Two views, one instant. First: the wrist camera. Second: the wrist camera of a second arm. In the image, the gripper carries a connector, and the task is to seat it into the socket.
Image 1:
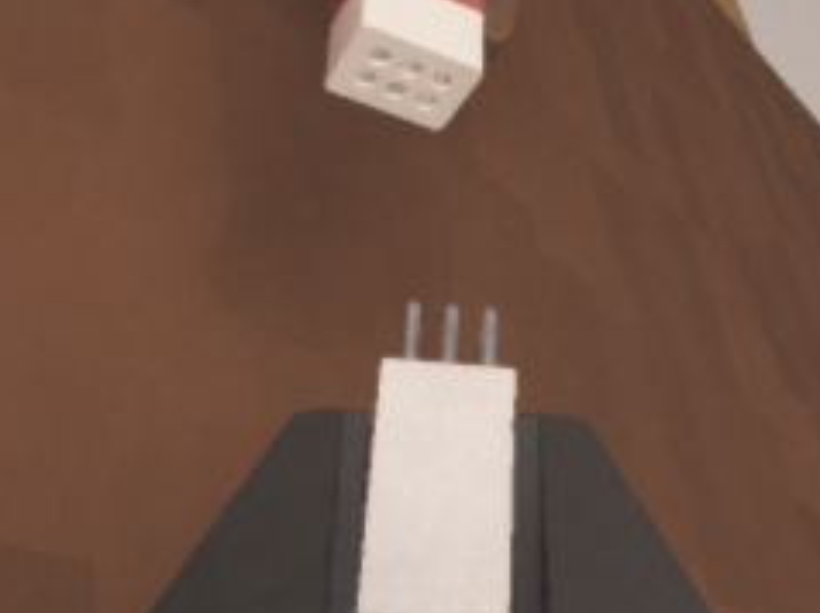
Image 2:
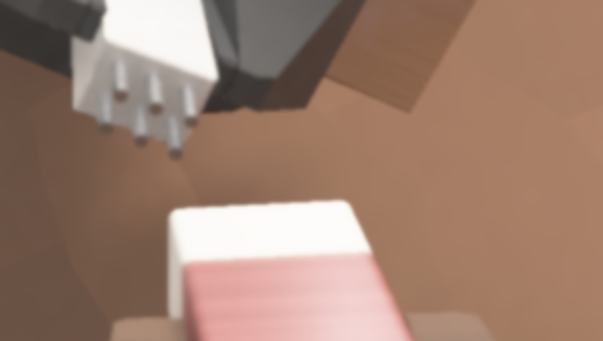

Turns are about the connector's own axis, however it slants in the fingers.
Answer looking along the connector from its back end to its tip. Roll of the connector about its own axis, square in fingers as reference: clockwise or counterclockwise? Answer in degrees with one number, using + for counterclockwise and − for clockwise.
-2.9

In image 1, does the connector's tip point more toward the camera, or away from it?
Away

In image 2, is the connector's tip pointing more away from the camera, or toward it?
Toward
